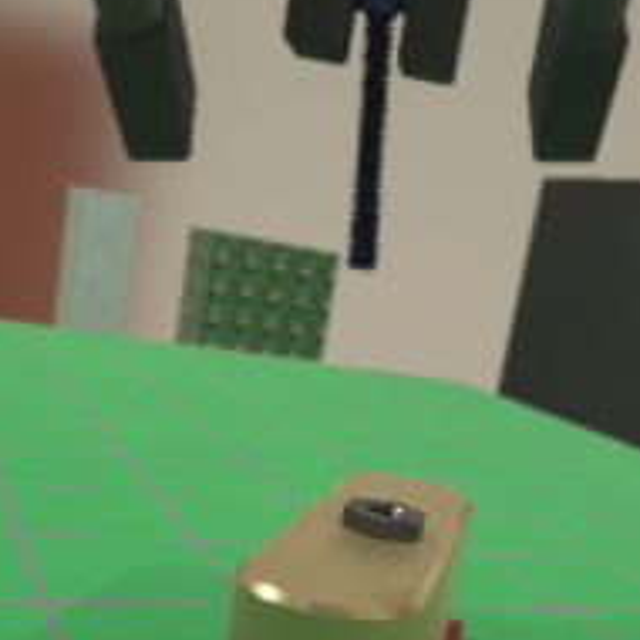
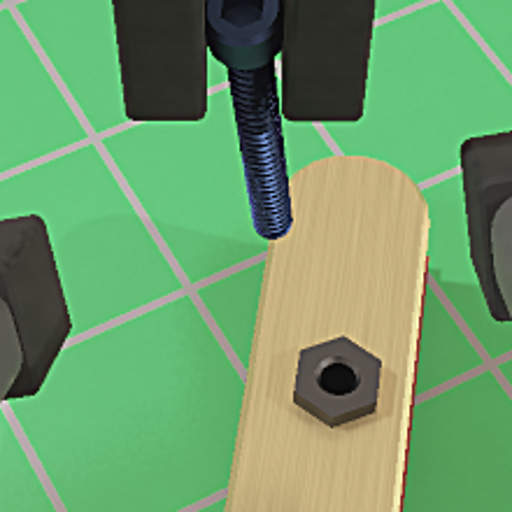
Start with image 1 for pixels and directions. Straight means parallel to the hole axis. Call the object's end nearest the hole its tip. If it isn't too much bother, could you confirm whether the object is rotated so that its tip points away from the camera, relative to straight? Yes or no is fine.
Yes

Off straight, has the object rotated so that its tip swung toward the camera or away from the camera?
Away from the camera

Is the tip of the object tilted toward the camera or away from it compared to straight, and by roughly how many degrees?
Away from the camera, 7°

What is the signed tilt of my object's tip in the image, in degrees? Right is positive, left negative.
6°

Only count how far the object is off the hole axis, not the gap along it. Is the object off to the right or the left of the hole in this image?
The left
